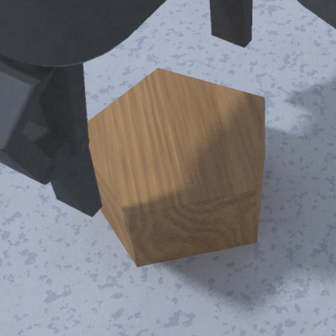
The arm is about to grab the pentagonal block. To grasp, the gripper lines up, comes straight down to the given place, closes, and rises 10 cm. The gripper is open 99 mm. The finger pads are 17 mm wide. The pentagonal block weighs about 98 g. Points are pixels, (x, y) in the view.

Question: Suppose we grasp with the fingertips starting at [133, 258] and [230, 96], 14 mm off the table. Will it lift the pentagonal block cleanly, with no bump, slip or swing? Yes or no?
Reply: Yes
